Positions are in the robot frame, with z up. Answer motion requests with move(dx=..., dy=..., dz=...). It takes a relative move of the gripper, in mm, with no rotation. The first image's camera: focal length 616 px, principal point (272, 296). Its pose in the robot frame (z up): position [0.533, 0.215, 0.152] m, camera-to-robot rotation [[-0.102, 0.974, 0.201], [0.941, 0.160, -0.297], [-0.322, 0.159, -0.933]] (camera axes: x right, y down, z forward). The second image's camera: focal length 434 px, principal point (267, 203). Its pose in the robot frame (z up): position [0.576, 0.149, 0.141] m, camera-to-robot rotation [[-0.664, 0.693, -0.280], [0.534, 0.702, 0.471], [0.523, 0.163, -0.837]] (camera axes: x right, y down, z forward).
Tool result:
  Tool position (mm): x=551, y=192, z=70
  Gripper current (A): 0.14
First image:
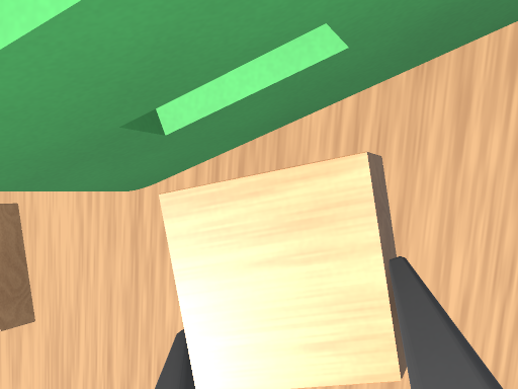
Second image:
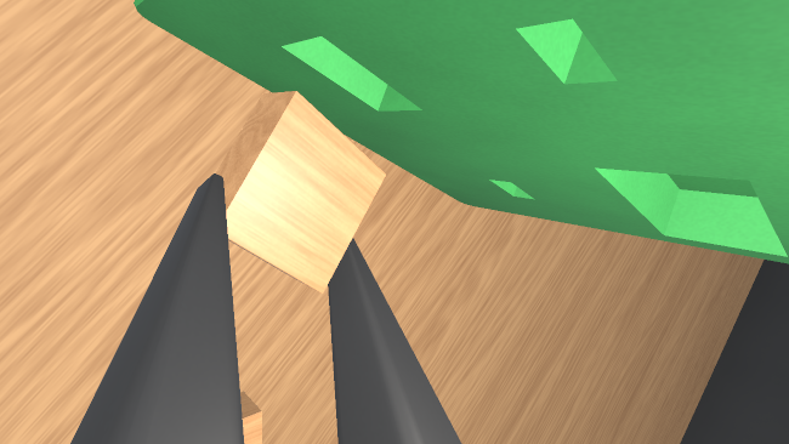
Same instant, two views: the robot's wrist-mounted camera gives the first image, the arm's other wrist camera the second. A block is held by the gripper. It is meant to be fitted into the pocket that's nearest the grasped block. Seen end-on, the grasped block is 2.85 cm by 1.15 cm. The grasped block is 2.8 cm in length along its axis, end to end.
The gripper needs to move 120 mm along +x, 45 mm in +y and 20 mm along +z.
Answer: move(dx=120, dy=45, dz=20)
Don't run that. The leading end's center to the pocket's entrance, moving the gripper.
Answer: move(dx=-11, dy=-5, dz=2)
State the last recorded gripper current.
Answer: 0.14 A
